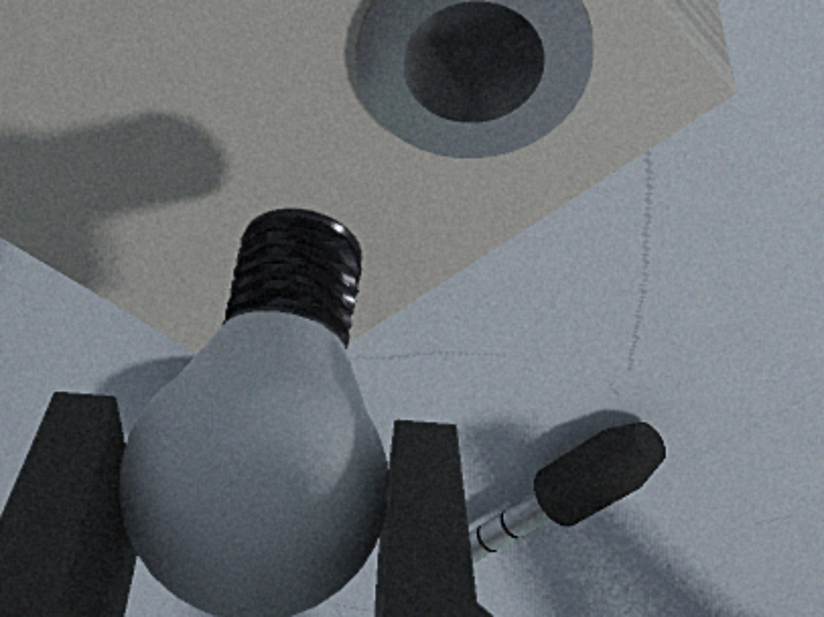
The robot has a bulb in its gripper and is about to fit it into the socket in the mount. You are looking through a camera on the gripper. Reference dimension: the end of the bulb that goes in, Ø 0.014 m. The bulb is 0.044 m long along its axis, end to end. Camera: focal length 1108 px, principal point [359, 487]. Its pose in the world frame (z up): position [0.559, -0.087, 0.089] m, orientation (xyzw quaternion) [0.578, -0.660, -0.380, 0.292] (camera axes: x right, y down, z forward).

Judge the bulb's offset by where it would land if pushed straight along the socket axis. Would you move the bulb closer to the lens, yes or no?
Yes
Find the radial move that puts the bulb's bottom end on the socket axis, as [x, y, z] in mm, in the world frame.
[9.0, -19.7, 0.0]
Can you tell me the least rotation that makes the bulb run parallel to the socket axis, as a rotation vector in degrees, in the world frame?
[6, 5, 0]
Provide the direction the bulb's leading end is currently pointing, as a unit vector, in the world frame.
[0.09, -0.10, -0.99]
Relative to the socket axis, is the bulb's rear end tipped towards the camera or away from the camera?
Away
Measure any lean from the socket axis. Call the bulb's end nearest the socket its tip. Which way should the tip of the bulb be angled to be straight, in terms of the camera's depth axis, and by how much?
Away from the camera, 6°
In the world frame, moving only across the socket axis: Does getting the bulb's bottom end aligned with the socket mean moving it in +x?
Yes
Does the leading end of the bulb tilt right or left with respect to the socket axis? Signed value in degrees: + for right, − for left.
5
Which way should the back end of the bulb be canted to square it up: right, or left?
It should be canted right.
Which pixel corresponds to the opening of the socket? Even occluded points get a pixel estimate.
[473, 65]
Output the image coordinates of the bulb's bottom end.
[303, 246]
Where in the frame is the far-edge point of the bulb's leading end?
[305, 283]
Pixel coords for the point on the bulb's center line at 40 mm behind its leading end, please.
[237, 576]
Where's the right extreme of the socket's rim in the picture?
[543, 69]
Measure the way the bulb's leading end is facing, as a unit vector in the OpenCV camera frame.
[0.13, -0.89, 0.44]
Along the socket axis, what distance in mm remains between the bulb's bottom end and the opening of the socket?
16.6 mm
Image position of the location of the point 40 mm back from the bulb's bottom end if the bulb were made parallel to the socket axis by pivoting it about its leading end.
[268, 559]
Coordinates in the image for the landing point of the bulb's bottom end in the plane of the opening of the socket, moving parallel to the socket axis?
[314, 146]
